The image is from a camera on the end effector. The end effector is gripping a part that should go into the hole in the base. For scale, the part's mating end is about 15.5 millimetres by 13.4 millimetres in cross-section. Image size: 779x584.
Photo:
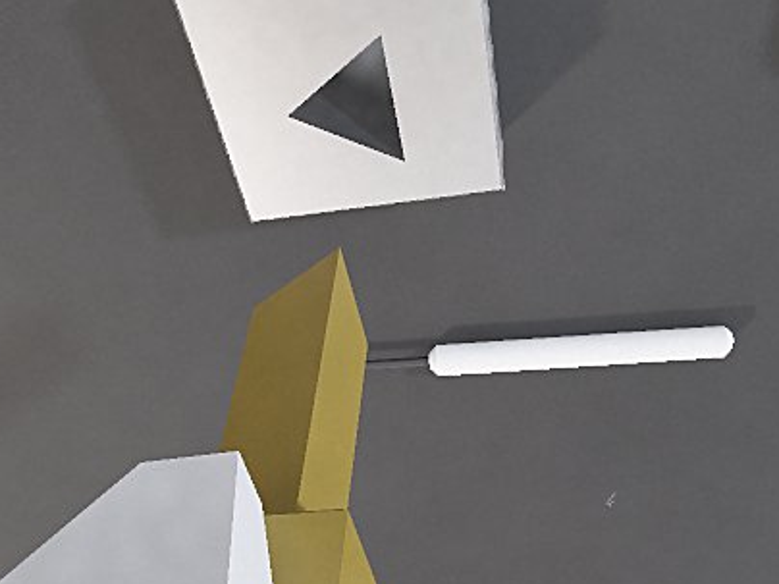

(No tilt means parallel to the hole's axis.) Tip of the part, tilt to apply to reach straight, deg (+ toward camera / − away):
-3.4°
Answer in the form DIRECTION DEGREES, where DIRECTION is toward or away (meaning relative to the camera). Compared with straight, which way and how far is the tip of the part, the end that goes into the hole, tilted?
toward 3.4
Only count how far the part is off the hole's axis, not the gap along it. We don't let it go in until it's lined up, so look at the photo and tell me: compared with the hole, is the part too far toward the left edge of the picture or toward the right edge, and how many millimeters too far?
Toward the left edge, 1.1 mm
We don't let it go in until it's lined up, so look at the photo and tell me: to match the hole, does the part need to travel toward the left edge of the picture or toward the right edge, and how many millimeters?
Toward the right edge, 1.1 mm
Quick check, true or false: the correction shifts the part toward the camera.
True
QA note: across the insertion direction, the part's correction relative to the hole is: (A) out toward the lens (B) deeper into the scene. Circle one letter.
A
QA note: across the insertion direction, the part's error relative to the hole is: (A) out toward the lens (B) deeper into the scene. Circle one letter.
B
